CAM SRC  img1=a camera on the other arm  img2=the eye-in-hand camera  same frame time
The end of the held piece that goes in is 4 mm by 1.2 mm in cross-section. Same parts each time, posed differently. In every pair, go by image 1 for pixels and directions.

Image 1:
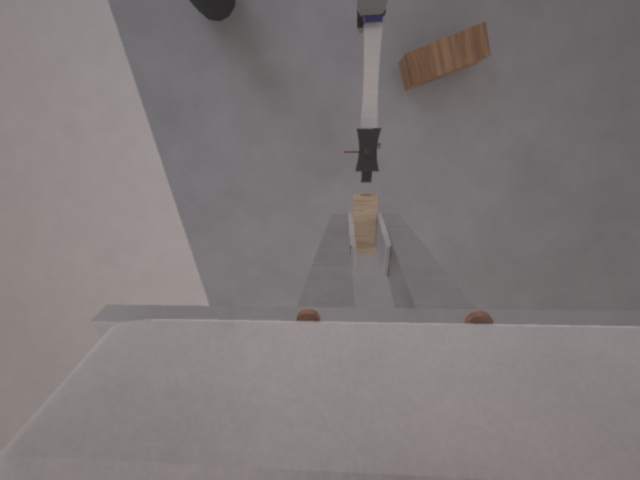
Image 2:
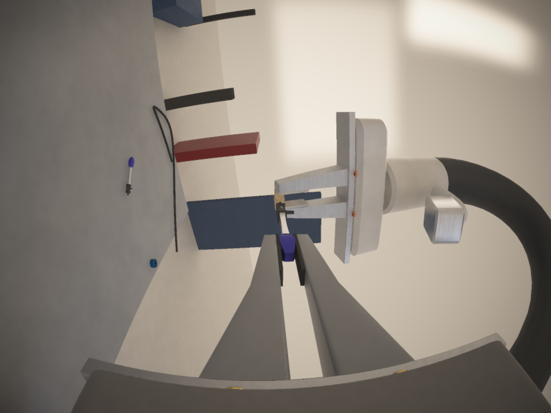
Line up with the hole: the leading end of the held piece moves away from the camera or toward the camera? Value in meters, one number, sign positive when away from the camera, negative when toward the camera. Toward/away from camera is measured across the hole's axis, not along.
0.000
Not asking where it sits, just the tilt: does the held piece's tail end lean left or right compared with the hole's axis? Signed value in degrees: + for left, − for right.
0
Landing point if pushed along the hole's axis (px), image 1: (365, 194)
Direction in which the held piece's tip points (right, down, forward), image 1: [0.01, 0.94, 0.34]

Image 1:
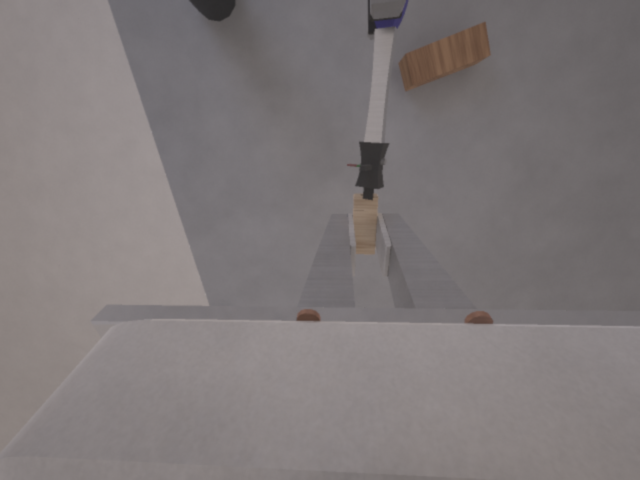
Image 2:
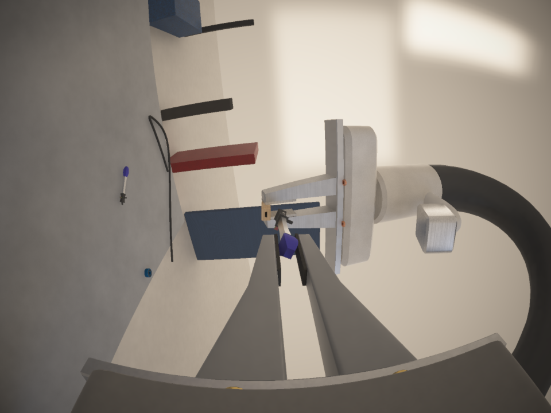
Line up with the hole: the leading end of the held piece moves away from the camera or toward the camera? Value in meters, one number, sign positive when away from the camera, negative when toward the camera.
0.010
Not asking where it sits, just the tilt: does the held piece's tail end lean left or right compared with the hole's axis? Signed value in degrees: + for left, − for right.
-3
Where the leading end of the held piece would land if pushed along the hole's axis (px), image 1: (368, 200)
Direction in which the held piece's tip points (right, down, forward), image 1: [-0.05, 0.93, 0.35]

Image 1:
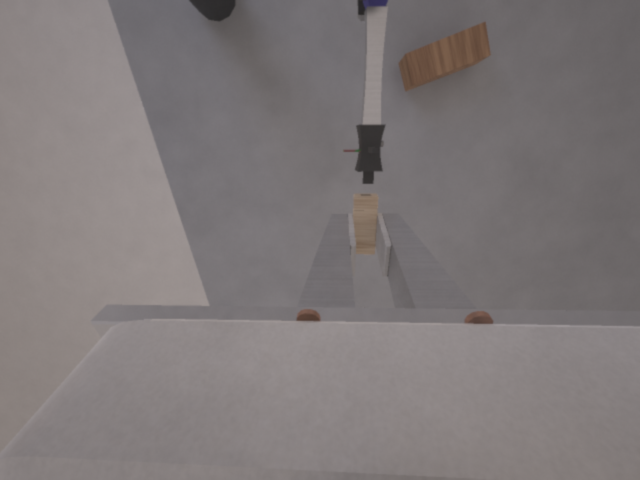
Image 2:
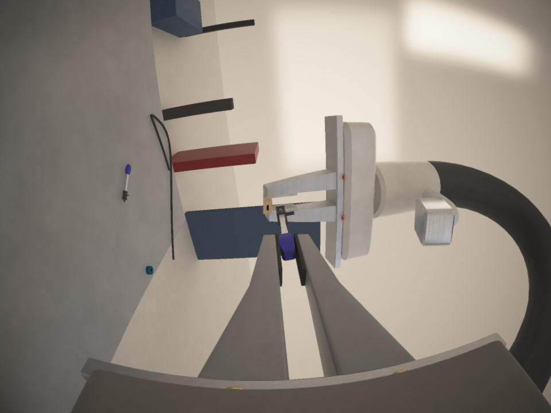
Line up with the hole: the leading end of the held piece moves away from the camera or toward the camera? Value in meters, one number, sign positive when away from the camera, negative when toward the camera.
0.009
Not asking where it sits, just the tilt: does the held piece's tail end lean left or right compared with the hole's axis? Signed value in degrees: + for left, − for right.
0
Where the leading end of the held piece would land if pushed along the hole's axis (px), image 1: (367, 199)
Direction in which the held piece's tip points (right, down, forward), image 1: [0.01, 0.94, 0.34]

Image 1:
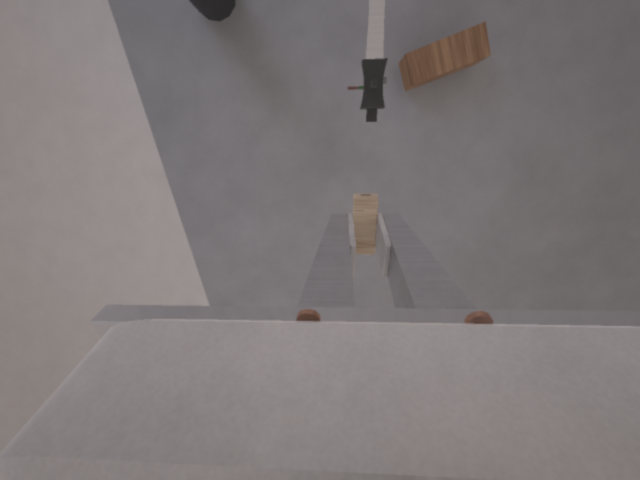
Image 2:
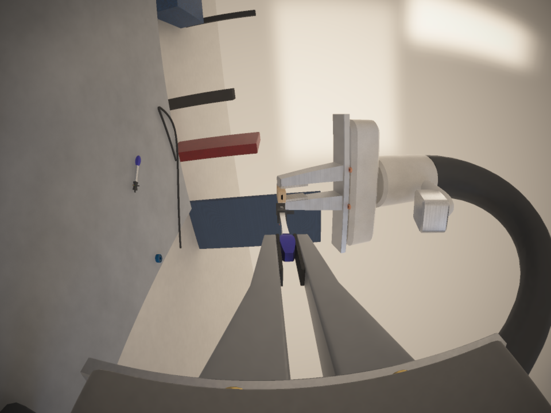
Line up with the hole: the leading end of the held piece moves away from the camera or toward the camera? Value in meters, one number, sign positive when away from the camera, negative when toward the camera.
-0.003
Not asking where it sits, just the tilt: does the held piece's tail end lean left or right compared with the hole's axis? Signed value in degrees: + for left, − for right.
0
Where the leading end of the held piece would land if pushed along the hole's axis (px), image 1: (367, 193)
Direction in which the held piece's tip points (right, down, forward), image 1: [0.01, 0.94, 0.34]

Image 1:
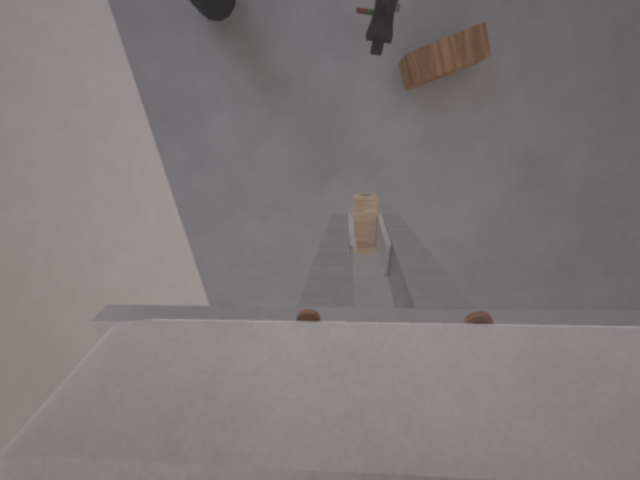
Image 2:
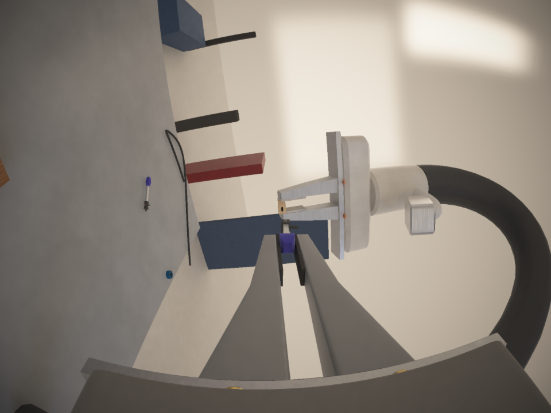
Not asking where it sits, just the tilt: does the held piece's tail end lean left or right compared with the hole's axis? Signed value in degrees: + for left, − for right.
-10
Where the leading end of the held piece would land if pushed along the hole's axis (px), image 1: (368, 194)
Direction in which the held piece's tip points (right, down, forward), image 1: [-0.16, 0.93, 0.33]
